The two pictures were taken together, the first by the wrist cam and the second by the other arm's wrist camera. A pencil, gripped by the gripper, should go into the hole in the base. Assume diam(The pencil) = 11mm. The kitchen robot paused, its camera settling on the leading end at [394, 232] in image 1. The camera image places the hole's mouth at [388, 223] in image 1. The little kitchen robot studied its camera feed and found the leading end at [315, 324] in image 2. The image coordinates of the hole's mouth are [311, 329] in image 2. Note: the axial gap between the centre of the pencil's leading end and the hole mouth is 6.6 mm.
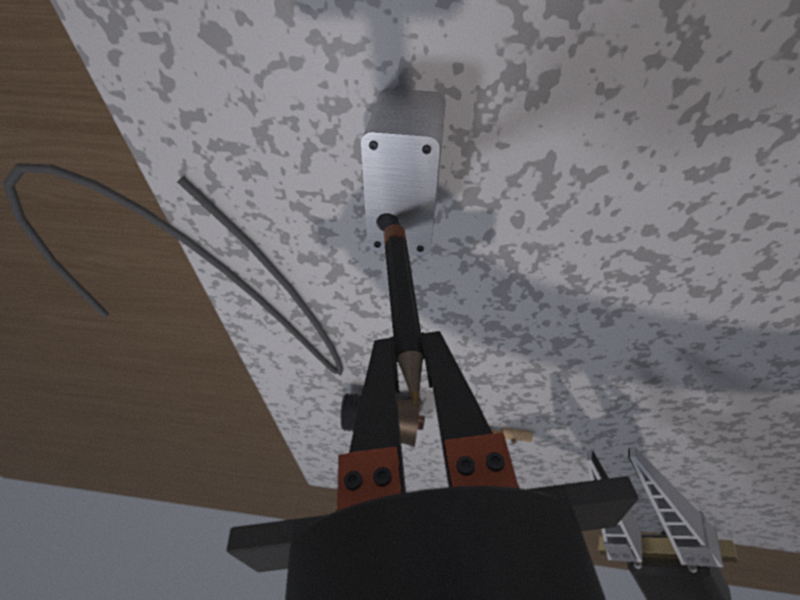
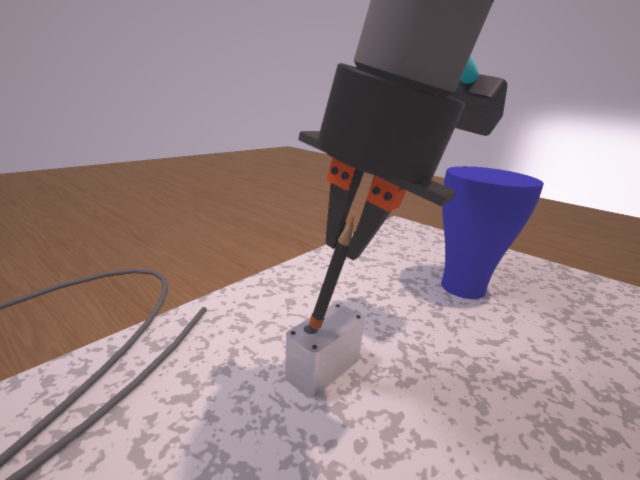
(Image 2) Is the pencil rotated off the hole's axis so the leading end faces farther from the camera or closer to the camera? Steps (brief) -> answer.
Leading end at [315, 324]
50 mm back along its center line: [333, 274]
If it were straight, that would be at [319, 268]
The difference has a component of 2.8 px closer to the camera
At about 0.64 px/mm, that's 2.8 / 0.64 = 4.4 mm
Its back end leans asin(4.4 / 50) = 5° that way, so its leading end points farther from the camera
Final answer: Farther
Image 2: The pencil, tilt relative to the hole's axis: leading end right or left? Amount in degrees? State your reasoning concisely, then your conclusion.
Leading end at [315, 324]
50 mm back along its center line: [333, 274]
If it were straight, that would be at [319, 268]
The difference has a component of 14.1 px right
At about 1.37 px/mm, that's 14.1 / 1.37 = 10.3 mm
Its back end leans asin(10.3 / 50) = 12° that way, so its leading end points left
Final answer: 12 deg left
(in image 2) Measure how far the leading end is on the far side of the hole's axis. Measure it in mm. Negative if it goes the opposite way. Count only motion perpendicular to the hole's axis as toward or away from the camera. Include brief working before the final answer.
Image 2: leading end at [315, 324], hole at [311, 329]
Image 1: leading end at [394, 232], hole at [388, 223]
Let g be the gap along the axis, d the offset away from image 2's camera, and s the offset to the right in image 2
s ≈ 3.0 mm
In image 2 it looks 3.6 mm out along the axis: 0.8 g + 0.6 d = 3.6
In image 1 it looks 3.7 mm out along the axis: 0.63 g - 0.48 d - 0.61 s = 3.7
Solving: g = 6.6 mm, d = -2.8 mm
Final answer: -2.8
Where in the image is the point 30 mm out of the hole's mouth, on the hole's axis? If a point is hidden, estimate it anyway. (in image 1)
[378, 264]
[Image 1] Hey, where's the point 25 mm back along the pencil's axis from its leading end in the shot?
[398, 265]
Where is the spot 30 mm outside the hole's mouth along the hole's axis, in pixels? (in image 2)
[313, 297]
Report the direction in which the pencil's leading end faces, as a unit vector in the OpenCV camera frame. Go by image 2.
[-0.26, 0.83, 0.48]
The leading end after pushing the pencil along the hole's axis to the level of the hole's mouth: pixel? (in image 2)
[314, 331]
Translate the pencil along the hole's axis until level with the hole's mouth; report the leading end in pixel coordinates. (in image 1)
[396, 224]
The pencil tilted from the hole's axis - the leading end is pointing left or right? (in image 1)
Left
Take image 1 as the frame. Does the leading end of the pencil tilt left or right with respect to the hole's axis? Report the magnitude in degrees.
11 deg left
